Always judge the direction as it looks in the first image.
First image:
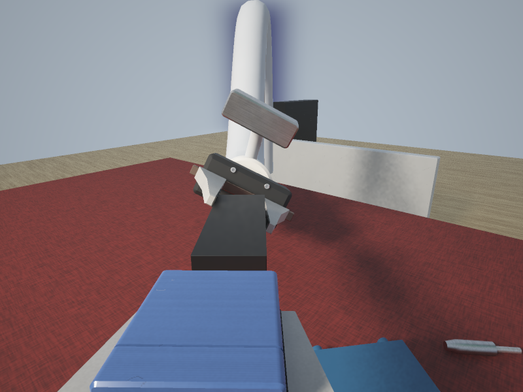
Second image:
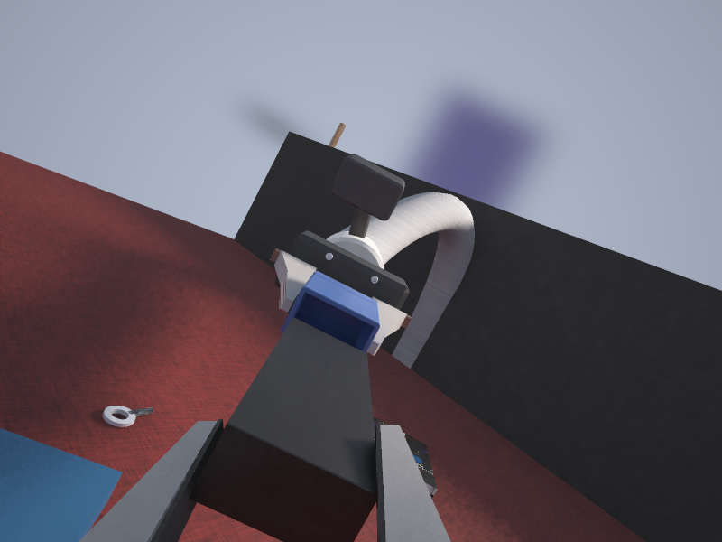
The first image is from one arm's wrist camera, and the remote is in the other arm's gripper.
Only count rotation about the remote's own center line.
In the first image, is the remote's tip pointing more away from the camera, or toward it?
toward
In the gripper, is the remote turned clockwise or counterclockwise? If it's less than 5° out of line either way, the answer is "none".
counterclockwise
